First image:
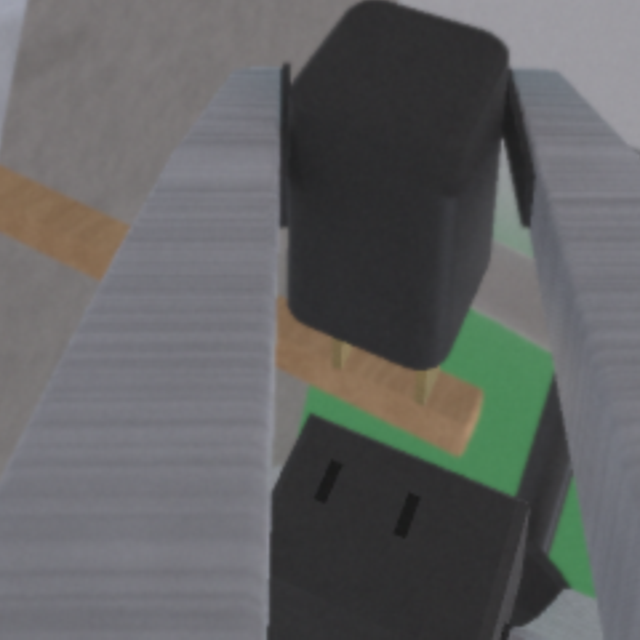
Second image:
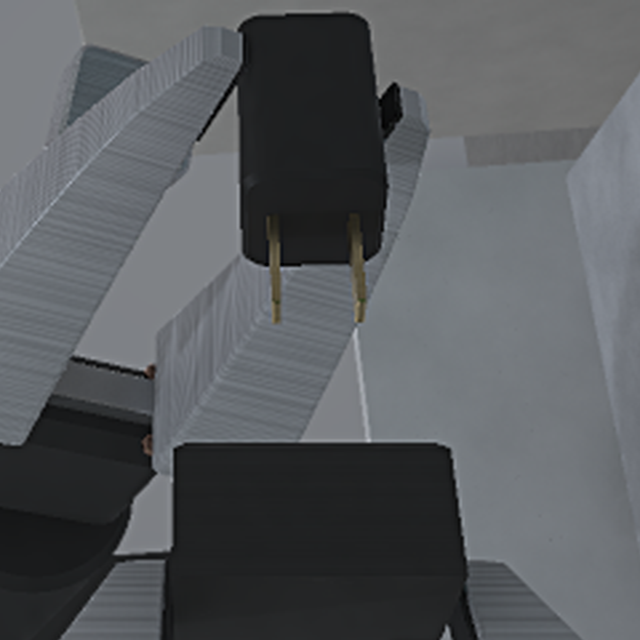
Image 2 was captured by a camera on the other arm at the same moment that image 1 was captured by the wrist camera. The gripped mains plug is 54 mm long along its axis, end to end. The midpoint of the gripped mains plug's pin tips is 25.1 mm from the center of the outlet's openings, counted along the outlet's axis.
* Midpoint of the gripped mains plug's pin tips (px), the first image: (385, 370)
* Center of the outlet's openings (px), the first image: (367, 498)
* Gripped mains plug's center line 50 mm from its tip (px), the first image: (401, 87)
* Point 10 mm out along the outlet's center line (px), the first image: (369, 451)
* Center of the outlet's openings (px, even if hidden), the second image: (337, 471)
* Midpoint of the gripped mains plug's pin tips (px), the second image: (319, 313)
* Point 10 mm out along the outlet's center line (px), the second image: (332, 407)
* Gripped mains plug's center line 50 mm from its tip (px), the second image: (302, 76)
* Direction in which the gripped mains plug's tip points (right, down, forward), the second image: [0.00, 0.78, -0.63]
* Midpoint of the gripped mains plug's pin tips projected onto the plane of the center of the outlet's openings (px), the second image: (329, 465)
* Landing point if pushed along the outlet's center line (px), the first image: (379, 490)
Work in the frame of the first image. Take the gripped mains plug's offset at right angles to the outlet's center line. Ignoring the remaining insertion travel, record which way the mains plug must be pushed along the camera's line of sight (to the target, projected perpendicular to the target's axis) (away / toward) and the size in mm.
Toward, 1.3 mm
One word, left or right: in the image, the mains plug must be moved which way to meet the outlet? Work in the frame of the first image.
left
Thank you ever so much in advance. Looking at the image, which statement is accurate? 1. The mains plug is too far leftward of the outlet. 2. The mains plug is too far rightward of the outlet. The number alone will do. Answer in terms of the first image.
2
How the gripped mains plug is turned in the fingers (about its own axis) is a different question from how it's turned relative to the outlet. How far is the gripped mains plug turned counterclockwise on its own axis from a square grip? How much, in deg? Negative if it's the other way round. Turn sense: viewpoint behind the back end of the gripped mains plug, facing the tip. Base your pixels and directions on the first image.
-26
